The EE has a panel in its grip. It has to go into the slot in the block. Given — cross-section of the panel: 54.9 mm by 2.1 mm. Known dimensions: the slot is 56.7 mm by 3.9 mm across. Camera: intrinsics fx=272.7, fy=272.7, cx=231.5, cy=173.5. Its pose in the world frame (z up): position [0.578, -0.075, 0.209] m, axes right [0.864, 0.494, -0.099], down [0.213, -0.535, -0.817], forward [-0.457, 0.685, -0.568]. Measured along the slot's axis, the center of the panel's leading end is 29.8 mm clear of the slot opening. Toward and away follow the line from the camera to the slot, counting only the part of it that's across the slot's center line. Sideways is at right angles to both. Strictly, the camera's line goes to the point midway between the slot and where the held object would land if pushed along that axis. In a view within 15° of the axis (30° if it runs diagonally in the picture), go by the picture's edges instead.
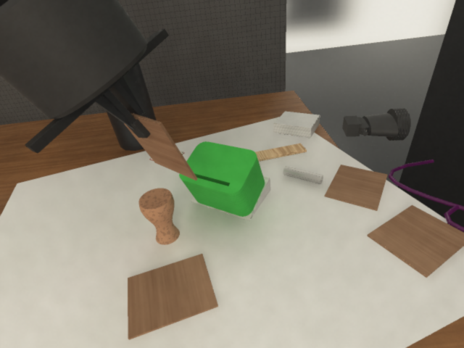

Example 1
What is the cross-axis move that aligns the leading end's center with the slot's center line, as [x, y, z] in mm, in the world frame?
[13.1, 14.9, 5.6]
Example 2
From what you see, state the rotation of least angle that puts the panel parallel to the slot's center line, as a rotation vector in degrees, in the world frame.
[0, 0, 0]
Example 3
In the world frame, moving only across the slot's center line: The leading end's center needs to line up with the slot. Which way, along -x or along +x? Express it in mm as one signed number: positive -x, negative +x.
-13
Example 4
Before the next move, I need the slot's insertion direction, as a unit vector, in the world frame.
[0.00, 0.35, -0.94]
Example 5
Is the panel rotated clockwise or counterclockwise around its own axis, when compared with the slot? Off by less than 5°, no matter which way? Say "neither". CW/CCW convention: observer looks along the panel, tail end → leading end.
Clockwise
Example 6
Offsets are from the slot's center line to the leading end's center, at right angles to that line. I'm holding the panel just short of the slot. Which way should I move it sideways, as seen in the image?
Right.
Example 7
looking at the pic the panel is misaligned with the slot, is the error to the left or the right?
to the left
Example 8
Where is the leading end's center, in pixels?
[175, 170]
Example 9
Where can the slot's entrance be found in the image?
[205, 178]
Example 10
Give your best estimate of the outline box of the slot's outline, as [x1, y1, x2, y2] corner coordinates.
[183, 170, 230, 186]
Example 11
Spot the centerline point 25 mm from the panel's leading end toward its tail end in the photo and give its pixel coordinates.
[163, 153]
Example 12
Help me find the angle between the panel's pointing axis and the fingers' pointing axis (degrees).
16
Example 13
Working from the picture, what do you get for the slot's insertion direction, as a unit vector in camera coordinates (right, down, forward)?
[0.27, 0.58, 0.77]
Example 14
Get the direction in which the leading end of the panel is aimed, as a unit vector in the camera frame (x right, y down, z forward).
[0.26, 0.58, 0.77]
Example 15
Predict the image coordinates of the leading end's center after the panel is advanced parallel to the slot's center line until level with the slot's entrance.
[187, 187]
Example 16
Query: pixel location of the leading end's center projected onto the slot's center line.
[194, 160]
